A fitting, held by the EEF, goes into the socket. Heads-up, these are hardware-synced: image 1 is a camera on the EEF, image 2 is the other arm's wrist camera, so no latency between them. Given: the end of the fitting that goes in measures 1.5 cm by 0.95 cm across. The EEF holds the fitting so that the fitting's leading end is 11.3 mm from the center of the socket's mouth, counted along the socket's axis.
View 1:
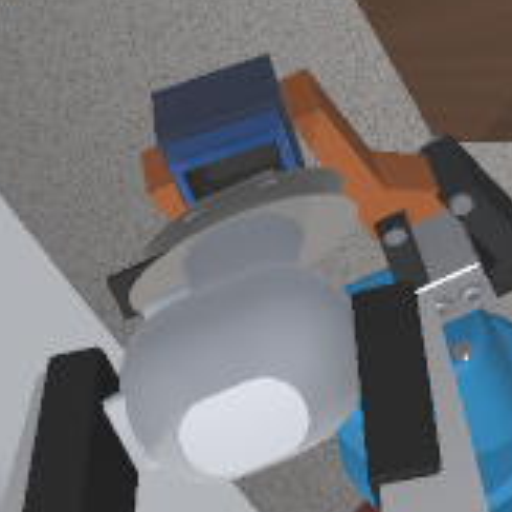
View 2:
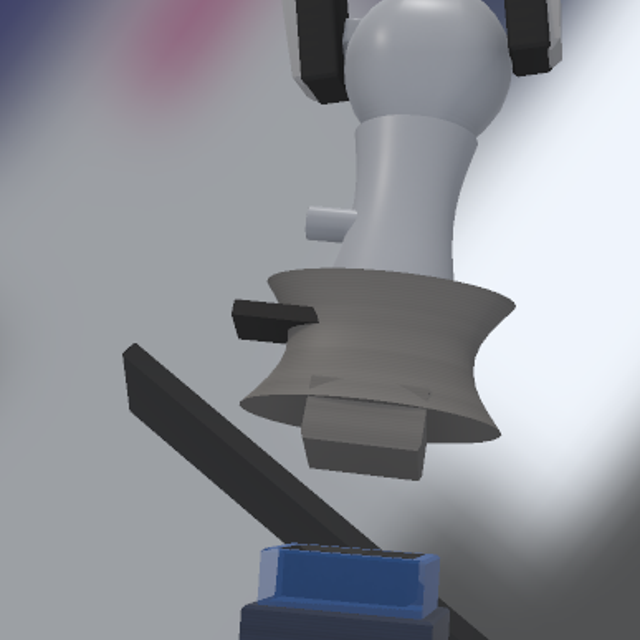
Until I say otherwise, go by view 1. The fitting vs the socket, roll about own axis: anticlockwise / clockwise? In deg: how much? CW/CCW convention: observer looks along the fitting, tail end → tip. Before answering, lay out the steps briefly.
Across its tip, its midline runs from [201, 230] to [282, 195]
Matched to the socket, that would run from [200, 227] to [284, 198]
So it's rolled about 5° anticlockwise
Answer: 5° anticlockwise
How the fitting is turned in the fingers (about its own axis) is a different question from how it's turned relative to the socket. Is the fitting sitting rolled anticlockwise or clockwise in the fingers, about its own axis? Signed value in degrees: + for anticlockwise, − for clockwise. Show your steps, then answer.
Across its tip, its midline runs from [201, 230] to [282, 195]
Square in the fingers, that would run from [199, 224] to [285, 201]
So it's rolled about 9° anticlockwise
Answer: 9
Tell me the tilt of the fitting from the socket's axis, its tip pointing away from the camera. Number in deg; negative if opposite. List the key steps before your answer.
If it were straight, the fitting would be seen about 37° from end-on
It's seen about 14° from end-on
Its tail end leans 37 - 14 = 23° nearer to the camera, so its tip points further from the camera
Answer: 23
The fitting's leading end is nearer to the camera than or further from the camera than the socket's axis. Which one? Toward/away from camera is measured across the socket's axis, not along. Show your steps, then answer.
View 1: tip at [241, 213], socket at [238, 181]
View 2: tip at [361, 459], socket at [353, 551]
Let g be the gap along the axis, d the offset away from view 1's camera, and s the offset to the right in view 1
s ≈ -0.4 mm
In view 1 it looks 5.0 mm out along the axis: 0.58 g + 0.81 d = 5.0
In view 2 it looks 11.4 mm out along the axis: 1.0 g - 0.06 d - 0.02 s = 11.4
Solving: g = 11.3 mm, d = -1.9 mm
Answer: nearer
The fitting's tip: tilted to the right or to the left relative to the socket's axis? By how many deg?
2° right
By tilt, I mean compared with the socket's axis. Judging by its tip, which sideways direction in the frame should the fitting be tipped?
Left
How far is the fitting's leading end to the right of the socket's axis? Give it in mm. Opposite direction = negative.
-0.4
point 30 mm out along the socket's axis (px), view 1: [262, 298]
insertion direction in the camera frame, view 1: [-0.14, -0.68, 0.72]
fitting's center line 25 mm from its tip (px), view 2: [389, 292]
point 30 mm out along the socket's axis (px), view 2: [369, 309]
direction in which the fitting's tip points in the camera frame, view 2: [-0.16, 0.88, -0.44]
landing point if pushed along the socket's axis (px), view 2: [355, 550]
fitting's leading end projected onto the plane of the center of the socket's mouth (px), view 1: [234, 172]
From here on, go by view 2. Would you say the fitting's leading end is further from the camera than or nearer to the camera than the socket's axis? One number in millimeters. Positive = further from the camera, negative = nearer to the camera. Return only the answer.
2.0
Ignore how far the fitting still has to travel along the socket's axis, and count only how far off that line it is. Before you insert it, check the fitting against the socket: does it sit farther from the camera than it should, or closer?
Farther
